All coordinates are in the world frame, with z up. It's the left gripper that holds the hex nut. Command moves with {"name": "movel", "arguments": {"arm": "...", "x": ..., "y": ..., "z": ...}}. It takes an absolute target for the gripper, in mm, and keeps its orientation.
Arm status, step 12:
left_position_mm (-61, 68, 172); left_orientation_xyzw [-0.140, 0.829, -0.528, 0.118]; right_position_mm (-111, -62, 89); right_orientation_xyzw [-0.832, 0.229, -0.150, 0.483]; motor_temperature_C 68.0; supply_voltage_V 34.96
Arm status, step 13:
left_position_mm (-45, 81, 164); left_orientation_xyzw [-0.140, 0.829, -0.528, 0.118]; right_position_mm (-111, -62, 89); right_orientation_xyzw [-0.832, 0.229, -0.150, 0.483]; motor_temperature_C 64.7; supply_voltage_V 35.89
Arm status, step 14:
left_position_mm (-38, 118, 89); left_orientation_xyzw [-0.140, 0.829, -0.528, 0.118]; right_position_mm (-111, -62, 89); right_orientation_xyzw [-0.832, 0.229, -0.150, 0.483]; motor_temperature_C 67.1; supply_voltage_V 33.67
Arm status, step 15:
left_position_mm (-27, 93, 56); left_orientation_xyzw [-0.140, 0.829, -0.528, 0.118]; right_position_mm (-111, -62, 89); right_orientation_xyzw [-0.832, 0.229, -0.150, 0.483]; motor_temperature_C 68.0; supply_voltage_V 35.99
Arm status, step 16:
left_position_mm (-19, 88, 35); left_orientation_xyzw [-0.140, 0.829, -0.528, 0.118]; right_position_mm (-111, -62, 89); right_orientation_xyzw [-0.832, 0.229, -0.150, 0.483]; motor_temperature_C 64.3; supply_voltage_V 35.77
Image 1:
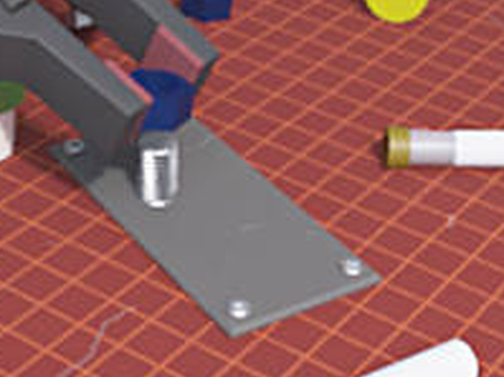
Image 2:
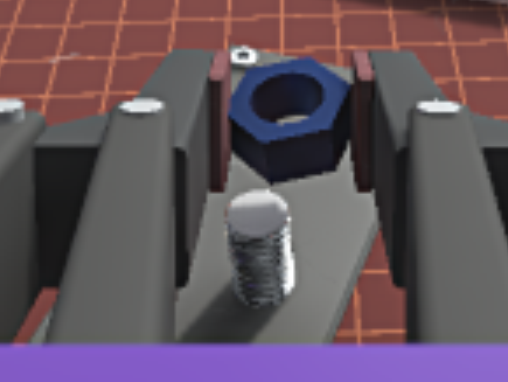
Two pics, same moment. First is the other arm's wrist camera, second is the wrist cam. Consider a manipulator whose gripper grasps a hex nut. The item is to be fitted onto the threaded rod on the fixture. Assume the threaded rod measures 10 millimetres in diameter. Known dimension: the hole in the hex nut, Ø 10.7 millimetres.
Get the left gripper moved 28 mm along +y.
{"name": "movel", "arguments": {"arm": "left", "x": -19, "y": 116, "z": 35}}

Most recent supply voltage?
35.77 V

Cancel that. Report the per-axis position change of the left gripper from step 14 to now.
(19, -30, -54)
